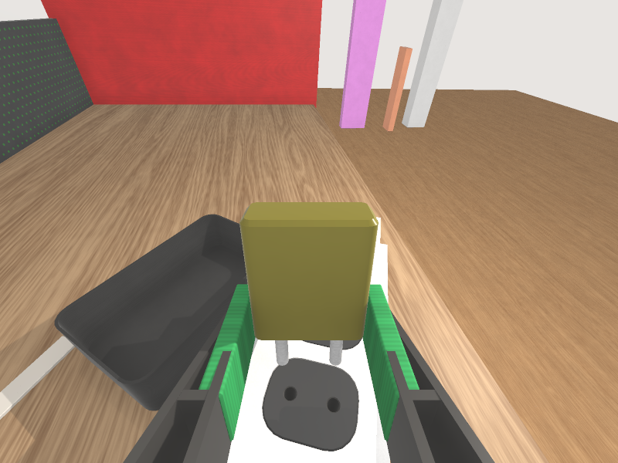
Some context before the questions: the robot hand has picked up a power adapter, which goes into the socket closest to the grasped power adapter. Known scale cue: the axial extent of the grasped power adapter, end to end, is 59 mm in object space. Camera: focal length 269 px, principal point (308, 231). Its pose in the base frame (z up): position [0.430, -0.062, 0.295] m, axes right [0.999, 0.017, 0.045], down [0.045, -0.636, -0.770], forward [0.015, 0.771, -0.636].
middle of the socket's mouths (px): (311, 399)
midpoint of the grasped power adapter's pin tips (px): (308, 361)
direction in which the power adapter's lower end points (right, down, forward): [0.00, 0.88, 0.47]
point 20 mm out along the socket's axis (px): (314, 379)
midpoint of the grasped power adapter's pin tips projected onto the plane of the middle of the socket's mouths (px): (305, 393)
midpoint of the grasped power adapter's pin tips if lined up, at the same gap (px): (315, 366)
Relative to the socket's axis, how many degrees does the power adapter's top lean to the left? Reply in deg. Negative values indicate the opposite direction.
4
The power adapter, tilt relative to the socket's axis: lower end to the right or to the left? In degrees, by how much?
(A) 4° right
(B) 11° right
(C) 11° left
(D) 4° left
A
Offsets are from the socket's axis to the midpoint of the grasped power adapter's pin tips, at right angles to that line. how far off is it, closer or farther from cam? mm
farther, 1.7 mm
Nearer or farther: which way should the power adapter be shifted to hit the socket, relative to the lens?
Nearer
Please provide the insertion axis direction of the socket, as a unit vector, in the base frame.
[0.00, 0.00, -1.00]
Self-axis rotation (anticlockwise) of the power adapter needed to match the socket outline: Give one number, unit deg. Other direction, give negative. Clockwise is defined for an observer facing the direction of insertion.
-12
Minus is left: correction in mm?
2.7 mm
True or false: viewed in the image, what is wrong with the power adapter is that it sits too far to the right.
False
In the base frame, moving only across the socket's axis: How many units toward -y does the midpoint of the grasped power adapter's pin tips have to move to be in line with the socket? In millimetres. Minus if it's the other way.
2.0
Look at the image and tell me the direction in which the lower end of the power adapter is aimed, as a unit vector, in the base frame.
[0.05, -0.20, -0.98]
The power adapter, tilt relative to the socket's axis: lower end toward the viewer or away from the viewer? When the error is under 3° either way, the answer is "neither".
toward
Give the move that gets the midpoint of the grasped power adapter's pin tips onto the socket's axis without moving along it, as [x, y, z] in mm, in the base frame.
[2.5, -2.0, 0.0]
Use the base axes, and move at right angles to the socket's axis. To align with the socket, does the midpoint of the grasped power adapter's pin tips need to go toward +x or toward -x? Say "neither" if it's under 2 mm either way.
+x
